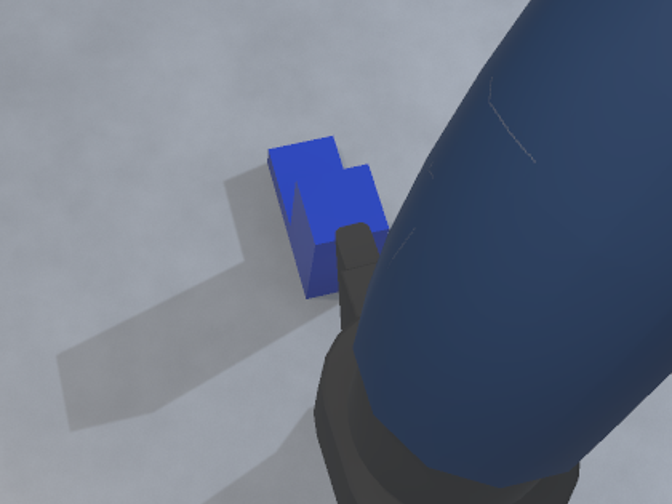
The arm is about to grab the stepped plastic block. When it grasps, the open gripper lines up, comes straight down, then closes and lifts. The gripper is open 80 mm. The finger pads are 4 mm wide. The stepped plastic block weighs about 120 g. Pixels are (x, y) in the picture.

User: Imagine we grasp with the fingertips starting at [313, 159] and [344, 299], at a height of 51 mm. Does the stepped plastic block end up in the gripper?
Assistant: Yes.
